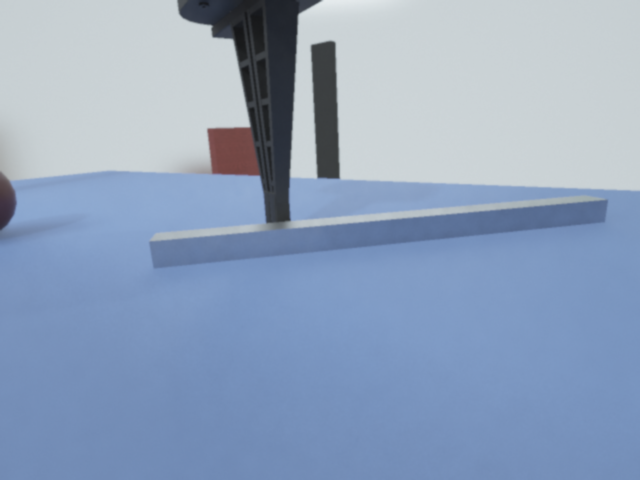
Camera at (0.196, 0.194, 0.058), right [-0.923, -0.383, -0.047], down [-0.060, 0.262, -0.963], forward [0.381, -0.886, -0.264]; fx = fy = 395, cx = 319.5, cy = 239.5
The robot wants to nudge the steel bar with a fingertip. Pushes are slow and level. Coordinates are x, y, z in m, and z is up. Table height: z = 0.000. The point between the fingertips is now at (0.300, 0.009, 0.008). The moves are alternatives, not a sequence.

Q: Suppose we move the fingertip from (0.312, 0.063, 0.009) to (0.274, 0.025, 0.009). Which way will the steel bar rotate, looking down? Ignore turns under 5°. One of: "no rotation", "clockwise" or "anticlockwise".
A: no rotation

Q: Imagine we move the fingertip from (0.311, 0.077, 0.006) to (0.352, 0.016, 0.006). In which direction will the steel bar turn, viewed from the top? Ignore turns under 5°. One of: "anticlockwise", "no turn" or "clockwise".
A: clockwise

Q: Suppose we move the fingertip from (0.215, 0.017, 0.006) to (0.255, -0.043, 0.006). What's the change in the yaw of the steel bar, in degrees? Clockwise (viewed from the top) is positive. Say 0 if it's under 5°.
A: -21

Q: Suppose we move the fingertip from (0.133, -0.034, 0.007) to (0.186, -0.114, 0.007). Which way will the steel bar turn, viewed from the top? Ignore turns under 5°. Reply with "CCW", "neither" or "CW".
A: CCW
